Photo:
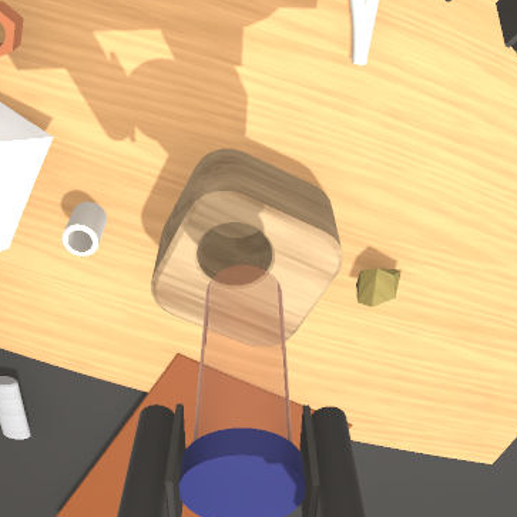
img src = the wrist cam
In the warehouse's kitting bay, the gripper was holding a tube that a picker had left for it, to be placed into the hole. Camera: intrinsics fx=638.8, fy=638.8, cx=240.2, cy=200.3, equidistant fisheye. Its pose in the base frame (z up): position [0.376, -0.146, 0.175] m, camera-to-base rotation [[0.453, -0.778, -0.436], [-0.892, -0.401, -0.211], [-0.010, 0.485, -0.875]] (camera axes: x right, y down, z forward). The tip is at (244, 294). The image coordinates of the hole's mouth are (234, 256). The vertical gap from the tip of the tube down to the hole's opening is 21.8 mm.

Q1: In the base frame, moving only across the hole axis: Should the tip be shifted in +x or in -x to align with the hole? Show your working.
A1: Move right ≈ -3.1 mm, along [0.44, -0.90, 0.00]
Move away from the camera ≈ 2.2 mm, along [-0.90, -0.44, 0.00]
x: -3.1 × 0.44 + 2.2 × -0.9 = -3.3 mm
So: -x
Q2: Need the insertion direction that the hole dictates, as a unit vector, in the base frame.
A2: [0.00, 0.00, -1.00]
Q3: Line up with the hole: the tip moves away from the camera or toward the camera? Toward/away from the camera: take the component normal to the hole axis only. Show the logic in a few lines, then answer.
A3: Tip at (244, 294), hole at (234, 256)
Gap along the axis ≈ 21.8 mm
Pushed straight in, it lands at (244, 251)
Its miss has a component of 6.0 px toward the camera
Scale that way ≈ 2.69 px/mm
Offset = 6.0 / 2.69 = 2.2 mm
So: away
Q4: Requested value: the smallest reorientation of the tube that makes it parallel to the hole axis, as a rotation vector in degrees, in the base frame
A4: [0, 0, 0]
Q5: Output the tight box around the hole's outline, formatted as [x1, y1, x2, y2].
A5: [196, 224, 272, 287]
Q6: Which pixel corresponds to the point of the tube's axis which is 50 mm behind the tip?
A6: (242, 430)
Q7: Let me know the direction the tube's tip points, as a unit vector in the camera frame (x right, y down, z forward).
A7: [0.01, -0.48, 0.87]
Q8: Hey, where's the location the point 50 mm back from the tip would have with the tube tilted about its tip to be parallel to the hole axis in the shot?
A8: (242, 430)
